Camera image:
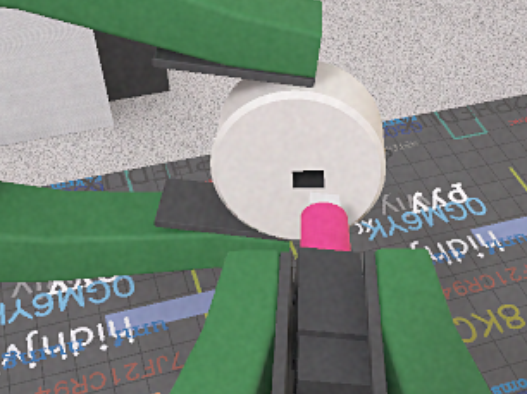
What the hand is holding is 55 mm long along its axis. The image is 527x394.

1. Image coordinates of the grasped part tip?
(323, 201)

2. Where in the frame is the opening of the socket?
(308, 179)

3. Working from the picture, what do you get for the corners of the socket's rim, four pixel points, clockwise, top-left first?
(292, 171), (323, 171), (323, 187), (293, 188)

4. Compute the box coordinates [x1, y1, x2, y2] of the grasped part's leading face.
[307, 191, 339, 210]

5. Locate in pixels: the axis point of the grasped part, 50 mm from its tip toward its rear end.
(330, 372)

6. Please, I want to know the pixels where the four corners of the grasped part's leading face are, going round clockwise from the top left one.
(309, 191), (339, 194), (336, 210), (307, 207)

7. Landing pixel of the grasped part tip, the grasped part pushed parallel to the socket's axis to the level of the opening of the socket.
(323, 179)

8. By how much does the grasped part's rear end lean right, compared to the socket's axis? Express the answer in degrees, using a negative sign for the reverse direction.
2

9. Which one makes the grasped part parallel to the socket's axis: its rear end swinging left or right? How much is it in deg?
Left, 2°

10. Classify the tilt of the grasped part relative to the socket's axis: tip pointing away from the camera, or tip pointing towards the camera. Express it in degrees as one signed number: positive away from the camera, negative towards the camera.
3

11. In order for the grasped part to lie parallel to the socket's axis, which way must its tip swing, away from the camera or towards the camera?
Towards

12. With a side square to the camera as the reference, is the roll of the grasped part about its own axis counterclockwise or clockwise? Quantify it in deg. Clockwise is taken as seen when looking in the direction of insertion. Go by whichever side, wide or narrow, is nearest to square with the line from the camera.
Clockwise, 10°

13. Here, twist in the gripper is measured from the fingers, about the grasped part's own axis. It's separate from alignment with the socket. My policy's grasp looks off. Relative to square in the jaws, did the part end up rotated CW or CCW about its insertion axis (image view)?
CW

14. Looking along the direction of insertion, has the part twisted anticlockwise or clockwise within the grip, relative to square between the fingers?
clockwise

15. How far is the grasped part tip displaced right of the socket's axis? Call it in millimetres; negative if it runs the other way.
3

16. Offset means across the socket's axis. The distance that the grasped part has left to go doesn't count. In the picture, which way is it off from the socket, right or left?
right
